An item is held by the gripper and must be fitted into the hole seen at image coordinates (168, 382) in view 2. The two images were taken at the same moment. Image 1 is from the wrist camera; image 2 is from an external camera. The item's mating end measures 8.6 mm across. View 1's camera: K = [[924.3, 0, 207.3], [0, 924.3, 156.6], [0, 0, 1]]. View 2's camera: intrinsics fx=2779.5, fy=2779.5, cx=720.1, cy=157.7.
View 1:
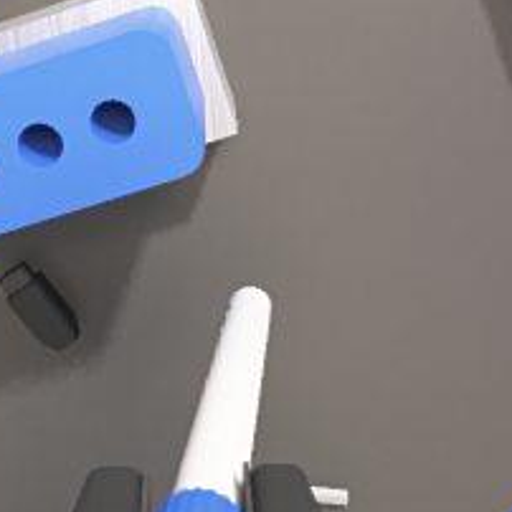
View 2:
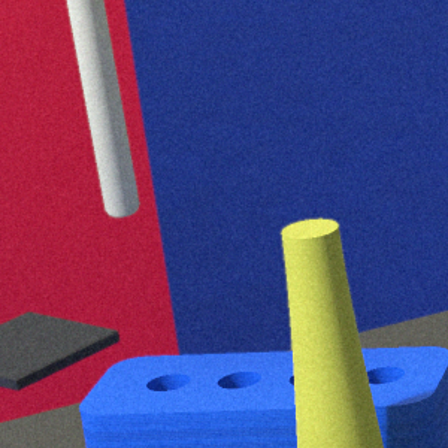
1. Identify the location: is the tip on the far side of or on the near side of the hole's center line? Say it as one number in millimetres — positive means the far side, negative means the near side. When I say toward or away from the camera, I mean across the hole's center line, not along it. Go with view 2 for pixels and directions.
43

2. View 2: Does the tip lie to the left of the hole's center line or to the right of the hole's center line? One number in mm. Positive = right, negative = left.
-4

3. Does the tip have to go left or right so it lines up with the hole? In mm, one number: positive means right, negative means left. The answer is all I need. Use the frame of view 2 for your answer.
4

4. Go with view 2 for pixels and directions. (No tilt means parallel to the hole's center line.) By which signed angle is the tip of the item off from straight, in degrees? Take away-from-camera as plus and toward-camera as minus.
+11°
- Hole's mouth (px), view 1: (113, 121)
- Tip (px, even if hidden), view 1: (250, 306)
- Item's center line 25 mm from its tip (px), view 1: (241, 346)
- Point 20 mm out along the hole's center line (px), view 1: (103, 145)
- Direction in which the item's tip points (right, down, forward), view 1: [0.11, -0.12, 0.99]
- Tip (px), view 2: (122, 209)
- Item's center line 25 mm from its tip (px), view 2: (107, 122)
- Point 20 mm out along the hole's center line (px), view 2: (156, 306)
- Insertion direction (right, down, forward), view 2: [0.08, 0.95, 0.31]
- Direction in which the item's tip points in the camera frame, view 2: [0.05, 0.87, 0.49]
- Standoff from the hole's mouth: 31 mm
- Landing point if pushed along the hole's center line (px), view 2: (141, 324)
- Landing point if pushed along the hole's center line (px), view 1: (245, 249)

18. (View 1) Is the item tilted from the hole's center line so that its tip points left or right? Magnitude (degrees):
7° right
